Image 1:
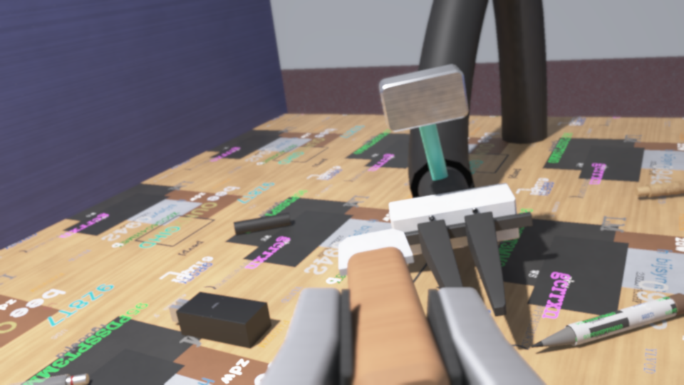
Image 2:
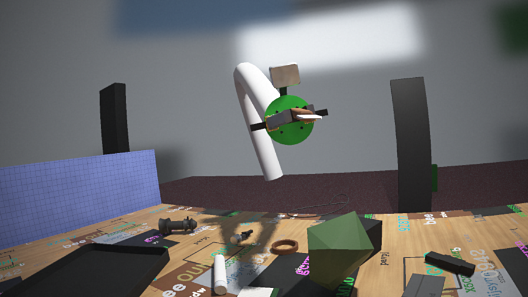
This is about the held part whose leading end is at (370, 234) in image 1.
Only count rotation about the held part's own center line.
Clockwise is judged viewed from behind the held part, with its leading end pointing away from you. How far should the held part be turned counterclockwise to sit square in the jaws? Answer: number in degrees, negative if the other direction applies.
-11
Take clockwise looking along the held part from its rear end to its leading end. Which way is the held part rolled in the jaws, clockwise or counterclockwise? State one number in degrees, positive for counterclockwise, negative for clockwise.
11
